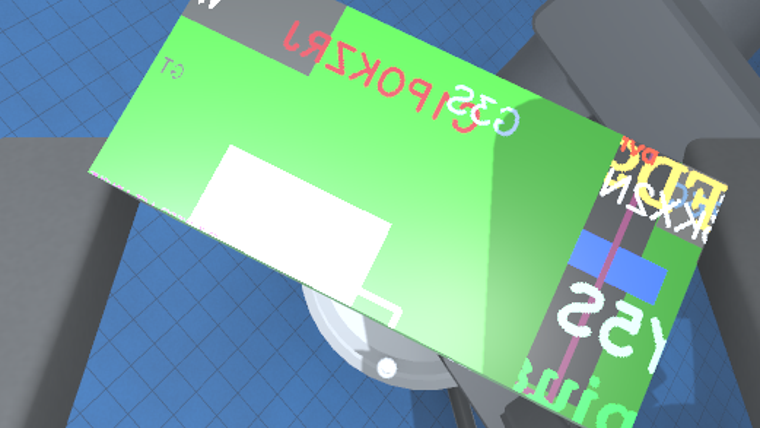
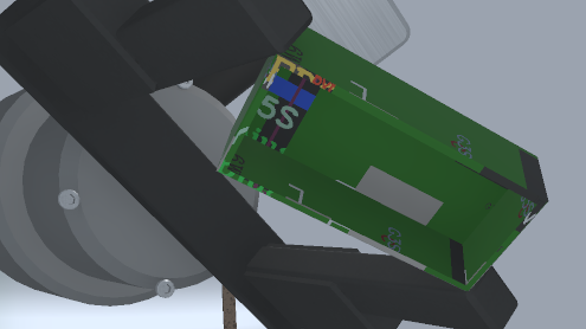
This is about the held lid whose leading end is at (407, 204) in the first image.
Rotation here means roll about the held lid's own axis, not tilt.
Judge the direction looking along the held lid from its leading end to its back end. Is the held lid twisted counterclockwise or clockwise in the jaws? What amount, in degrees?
26 degrees counterclockwise
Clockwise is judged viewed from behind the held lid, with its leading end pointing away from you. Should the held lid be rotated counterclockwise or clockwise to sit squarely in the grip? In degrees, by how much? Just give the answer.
26 degrees counterclockwise
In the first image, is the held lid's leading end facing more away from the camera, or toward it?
Away
